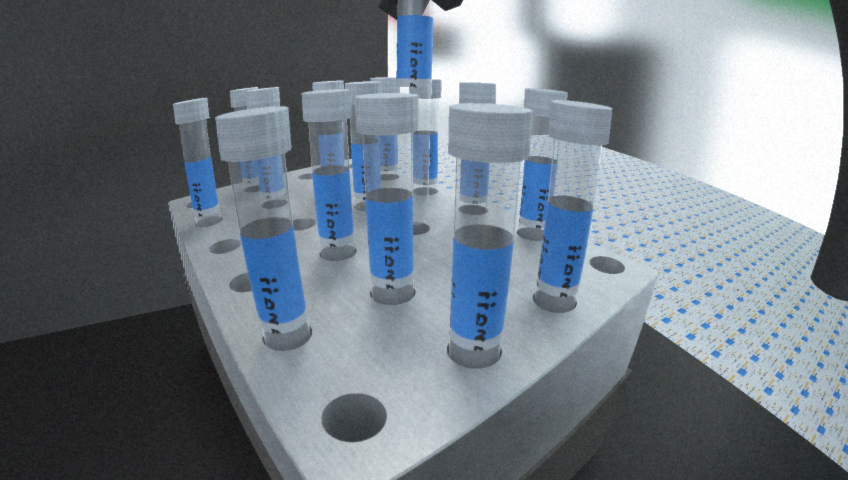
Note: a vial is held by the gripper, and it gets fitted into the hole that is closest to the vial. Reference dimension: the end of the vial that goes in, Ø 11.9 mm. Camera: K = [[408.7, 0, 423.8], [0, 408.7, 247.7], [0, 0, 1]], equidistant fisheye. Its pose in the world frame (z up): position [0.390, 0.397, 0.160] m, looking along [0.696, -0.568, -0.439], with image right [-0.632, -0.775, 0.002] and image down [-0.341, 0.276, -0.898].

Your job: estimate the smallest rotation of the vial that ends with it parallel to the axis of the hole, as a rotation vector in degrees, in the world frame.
[-2, -1, 0]

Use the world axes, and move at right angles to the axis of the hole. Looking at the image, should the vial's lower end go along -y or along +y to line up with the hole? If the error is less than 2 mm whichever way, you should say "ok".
-y

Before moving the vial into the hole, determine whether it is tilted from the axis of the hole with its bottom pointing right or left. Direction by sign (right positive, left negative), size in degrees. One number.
-1

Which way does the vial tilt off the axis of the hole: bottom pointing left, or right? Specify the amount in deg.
1° left

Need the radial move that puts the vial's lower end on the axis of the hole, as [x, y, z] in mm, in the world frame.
[3.3, -3.3, 0.0]

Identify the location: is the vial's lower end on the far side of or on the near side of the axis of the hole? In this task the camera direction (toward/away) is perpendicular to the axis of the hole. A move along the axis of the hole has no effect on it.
Near side

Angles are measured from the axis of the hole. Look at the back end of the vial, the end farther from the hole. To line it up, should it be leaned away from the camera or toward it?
Toward it

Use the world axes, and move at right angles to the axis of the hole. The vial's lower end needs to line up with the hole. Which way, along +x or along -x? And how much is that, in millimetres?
3 mm +x
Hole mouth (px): (413, 228)
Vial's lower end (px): (411, 219)
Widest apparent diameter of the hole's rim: 34 px
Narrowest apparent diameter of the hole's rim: 13 px
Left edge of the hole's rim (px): (396, 228)
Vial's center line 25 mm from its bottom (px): (412, 152)
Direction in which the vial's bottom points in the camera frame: [-0.02, 0.91, 0.40]
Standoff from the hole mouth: 5 mm
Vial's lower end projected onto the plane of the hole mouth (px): (411, 233)
